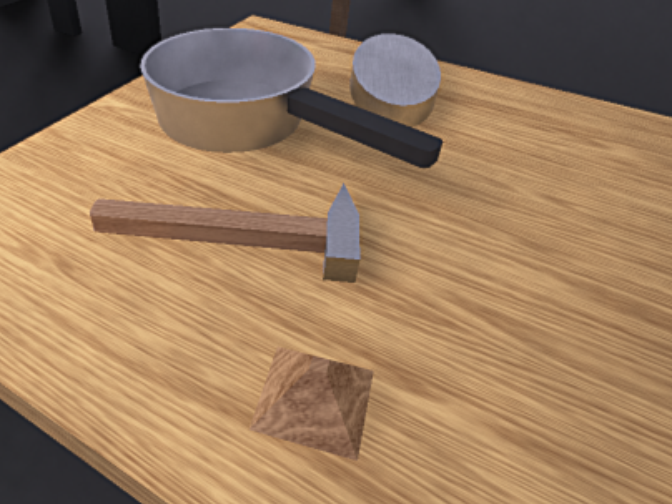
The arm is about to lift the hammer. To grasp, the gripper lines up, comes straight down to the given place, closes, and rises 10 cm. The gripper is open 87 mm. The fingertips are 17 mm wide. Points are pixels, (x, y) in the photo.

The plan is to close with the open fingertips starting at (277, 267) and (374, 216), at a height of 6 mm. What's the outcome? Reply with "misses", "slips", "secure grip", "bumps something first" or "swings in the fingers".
secure grip
